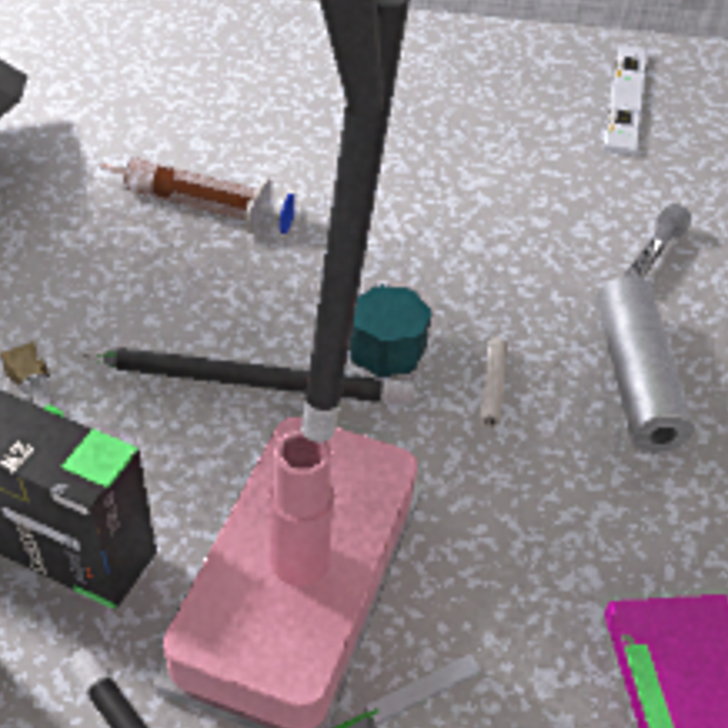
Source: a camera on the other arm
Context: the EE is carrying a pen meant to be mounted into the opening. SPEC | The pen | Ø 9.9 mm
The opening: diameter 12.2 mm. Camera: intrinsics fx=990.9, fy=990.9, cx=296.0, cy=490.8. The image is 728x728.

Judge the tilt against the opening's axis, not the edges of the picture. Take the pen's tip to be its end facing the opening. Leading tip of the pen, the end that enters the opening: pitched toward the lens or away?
Toward the lens

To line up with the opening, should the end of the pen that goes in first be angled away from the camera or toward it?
away

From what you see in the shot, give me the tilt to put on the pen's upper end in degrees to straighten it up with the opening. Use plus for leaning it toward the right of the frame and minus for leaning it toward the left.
-4°

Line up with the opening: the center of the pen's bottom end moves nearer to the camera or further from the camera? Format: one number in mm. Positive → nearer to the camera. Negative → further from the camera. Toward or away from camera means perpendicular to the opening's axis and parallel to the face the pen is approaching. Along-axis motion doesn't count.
5.1

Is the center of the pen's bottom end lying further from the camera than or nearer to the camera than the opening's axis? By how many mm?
further, 5.1 mm
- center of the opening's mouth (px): (302, 451)
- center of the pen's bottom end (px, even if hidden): (317, 431)
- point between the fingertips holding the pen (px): (373, 98)
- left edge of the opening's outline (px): (282, 450)
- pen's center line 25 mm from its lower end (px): (327, 370)
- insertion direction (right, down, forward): [-0.02, 0.60, 0.80]
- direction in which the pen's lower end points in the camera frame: [-0.09, 0.62, 0.78]
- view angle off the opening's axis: 39°
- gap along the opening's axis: 3.4 mm
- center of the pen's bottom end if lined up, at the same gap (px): (303, 444)
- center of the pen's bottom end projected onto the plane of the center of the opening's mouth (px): (317, 439)
